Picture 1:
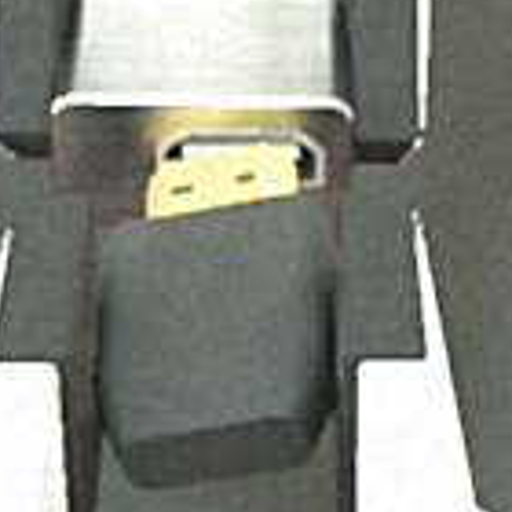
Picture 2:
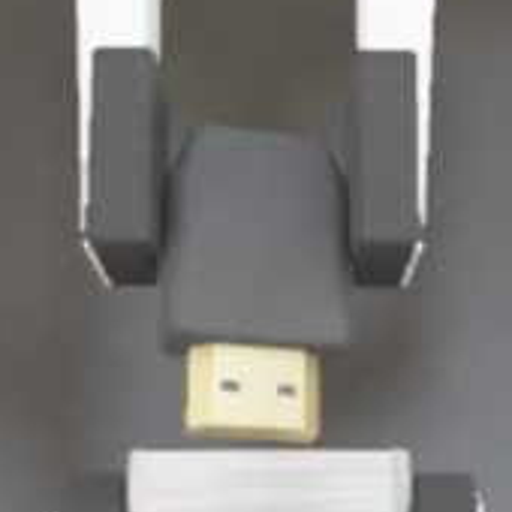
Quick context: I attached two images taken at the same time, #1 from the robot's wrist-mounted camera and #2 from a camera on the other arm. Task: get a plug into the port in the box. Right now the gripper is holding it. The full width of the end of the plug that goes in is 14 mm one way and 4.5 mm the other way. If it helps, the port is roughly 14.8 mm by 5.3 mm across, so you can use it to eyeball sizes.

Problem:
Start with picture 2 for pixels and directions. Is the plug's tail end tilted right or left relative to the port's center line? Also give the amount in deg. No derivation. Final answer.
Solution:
0°
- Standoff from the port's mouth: 2.1 mm
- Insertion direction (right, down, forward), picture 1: [0.01, -0.46, 0.89]
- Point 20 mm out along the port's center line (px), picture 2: (237, 266)
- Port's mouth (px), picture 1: (240, 157)
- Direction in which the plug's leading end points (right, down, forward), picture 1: [0.00, -0.60, 0.80]
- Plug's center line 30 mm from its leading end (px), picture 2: (256, 172)
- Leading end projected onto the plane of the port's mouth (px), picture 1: (221, 155)
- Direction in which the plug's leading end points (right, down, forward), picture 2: [0.01, 0.92, -0.40]
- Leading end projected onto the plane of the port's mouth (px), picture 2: (252, 453)
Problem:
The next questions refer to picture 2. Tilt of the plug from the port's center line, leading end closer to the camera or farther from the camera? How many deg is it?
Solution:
Closer, 10°
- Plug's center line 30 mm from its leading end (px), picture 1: (214, 420)
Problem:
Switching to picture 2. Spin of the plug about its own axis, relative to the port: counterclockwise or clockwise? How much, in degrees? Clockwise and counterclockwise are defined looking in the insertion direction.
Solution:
Counterclockwise, 16°
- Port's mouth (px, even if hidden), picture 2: (234, 453)
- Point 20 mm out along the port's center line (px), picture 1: (237, 286)
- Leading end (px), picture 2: (252, 433)
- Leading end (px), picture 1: (220, 168)
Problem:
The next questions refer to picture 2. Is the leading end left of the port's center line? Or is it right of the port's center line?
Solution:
Right
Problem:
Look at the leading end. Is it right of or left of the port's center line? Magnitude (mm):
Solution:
Right, 1.9 mm
